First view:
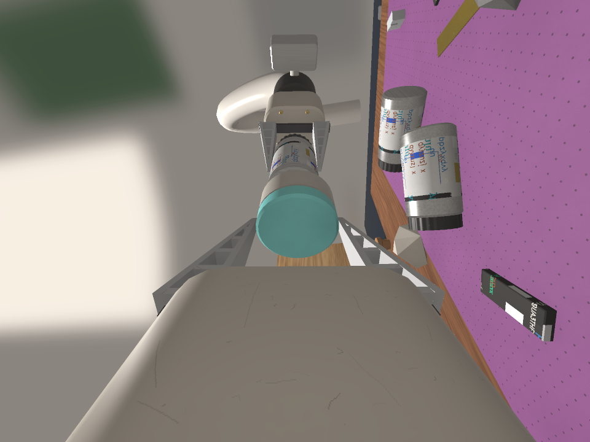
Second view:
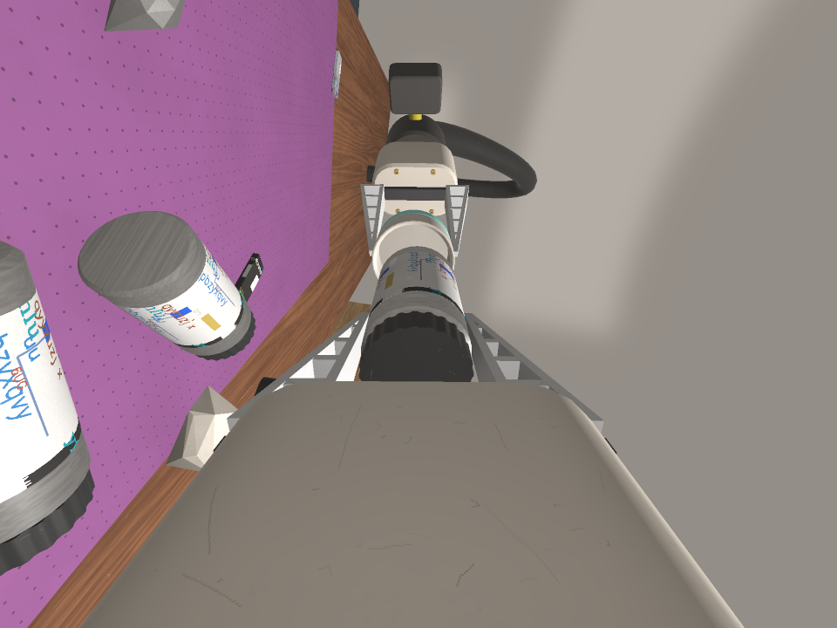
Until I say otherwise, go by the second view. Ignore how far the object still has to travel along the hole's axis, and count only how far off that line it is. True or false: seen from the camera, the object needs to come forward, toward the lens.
True
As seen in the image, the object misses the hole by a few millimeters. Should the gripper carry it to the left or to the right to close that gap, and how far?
To the left, 2.9 mm
